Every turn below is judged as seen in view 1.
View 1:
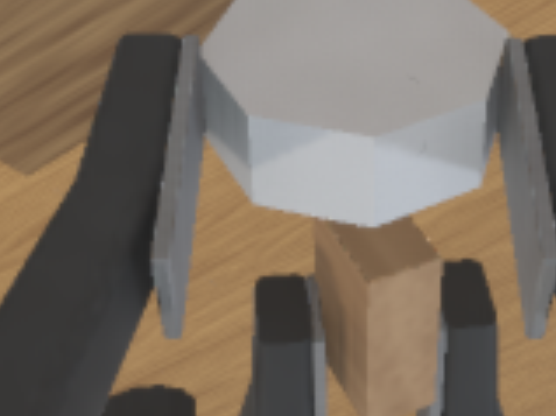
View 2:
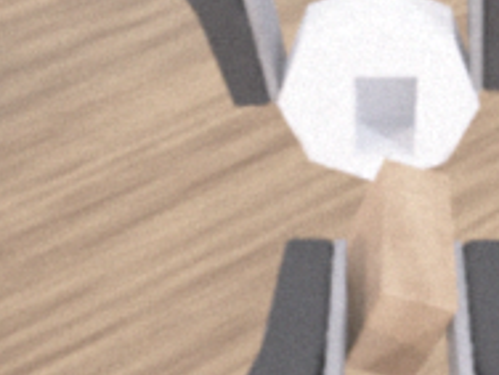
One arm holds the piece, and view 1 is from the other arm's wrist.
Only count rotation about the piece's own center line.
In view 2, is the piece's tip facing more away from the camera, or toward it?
Away

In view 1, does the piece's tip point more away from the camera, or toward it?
Toward

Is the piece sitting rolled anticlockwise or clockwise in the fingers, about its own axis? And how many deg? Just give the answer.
20° anticlockwise

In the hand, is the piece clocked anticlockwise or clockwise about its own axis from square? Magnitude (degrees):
20° anticlockwise
